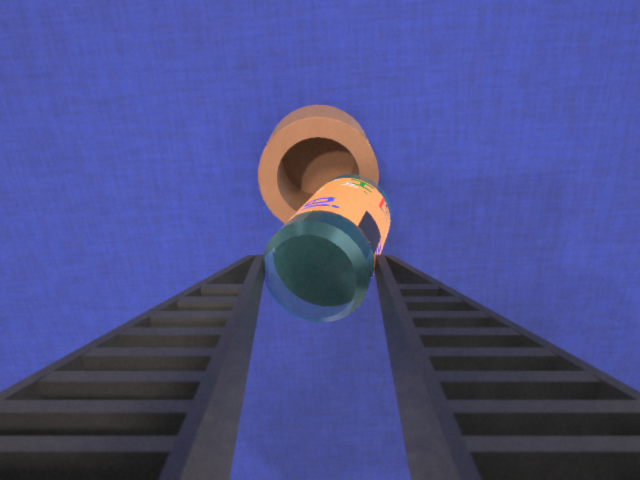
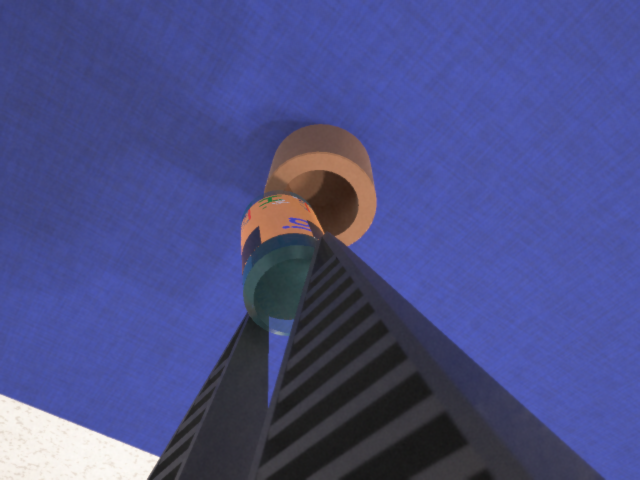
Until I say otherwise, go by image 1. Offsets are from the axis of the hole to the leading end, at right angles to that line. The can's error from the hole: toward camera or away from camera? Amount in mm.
Away from camera, 8.4 mm.
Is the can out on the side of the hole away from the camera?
Yes
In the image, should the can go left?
Yes
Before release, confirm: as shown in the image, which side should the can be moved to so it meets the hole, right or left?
Left
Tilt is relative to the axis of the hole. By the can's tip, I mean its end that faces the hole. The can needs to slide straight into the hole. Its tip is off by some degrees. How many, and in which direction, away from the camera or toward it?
4 degrees, away from the camera.
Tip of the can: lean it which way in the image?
Left
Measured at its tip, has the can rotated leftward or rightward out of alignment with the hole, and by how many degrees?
Rightward, 14°
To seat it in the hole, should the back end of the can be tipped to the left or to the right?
right
